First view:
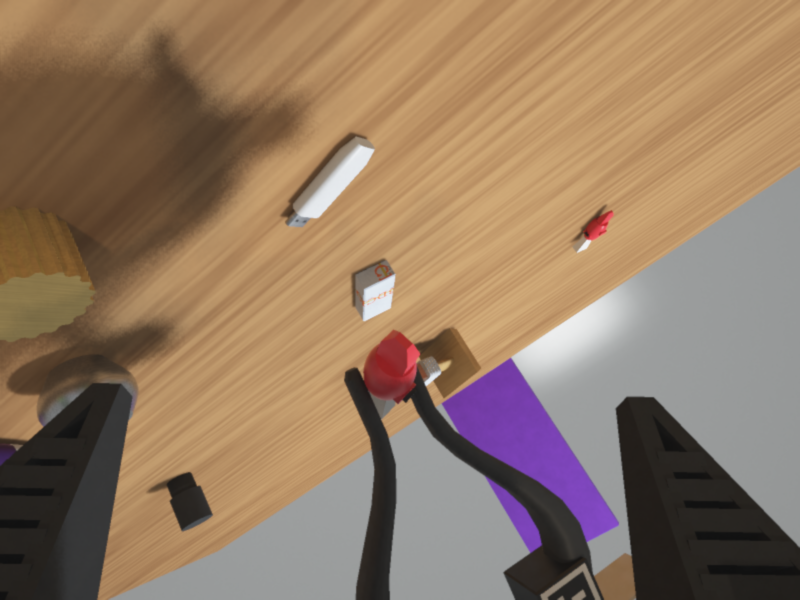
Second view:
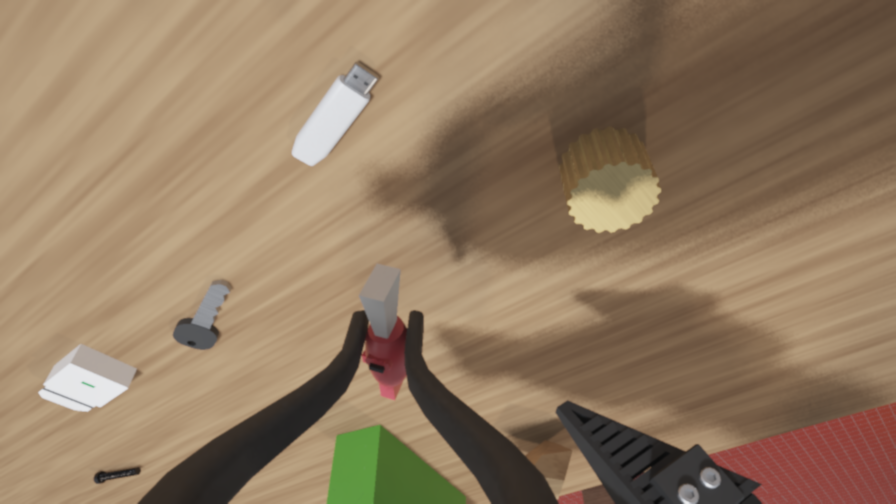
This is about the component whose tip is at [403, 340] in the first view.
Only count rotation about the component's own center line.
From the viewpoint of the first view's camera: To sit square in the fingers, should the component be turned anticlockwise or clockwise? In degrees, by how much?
Clockwise, 18 deg

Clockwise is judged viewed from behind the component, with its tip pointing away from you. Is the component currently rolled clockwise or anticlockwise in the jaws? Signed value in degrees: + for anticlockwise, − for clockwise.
-18

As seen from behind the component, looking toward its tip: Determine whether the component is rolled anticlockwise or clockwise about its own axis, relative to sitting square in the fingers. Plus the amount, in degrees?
Clockwise, 18 deg

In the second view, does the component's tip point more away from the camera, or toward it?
Away

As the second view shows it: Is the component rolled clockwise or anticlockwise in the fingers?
Clockwise
